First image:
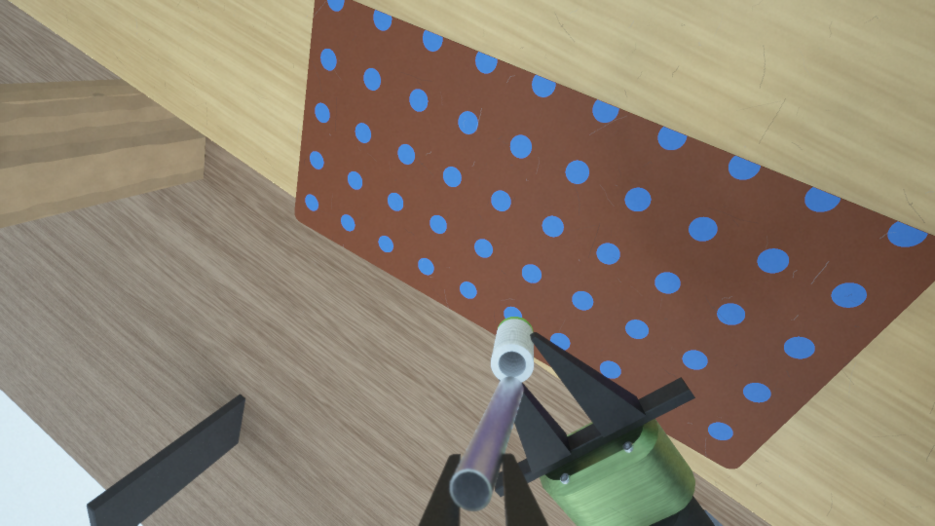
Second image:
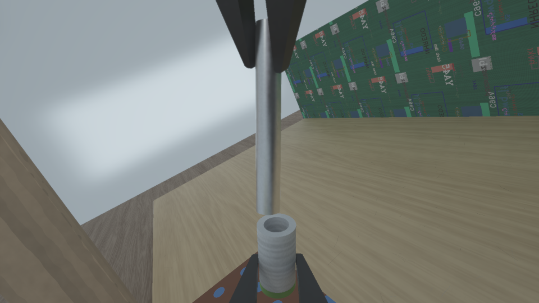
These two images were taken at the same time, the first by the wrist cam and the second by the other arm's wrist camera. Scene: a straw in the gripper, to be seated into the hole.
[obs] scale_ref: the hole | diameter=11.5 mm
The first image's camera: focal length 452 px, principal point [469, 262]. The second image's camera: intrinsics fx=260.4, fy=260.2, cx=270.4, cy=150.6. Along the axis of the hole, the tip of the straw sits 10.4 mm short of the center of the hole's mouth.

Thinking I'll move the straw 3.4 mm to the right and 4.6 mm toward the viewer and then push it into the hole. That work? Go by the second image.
No. That move goes the wrong way. Tilt the straw's rear end 11 deg toward the viewer, pivoting on its leading end. Move the straw 3.4 mm to the right and 4.6 mm away from the viewer. Then guide it straight in.
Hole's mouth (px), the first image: [512, 364]
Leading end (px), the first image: [510, 389]
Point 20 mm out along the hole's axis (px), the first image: [509, 387]
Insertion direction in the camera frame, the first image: [0.13, -0.22, 0.97]
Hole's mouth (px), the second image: [276, 224]
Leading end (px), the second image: [268, 210]
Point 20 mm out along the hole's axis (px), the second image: [275, 184]
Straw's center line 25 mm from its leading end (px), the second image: [268, 152]
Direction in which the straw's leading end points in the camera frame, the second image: [0.00, 0.99, 0.16]
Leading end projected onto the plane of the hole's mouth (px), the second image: [268, 230]
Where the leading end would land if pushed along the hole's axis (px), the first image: [511, 376]

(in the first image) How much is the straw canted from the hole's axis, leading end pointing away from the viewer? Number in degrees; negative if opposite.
9
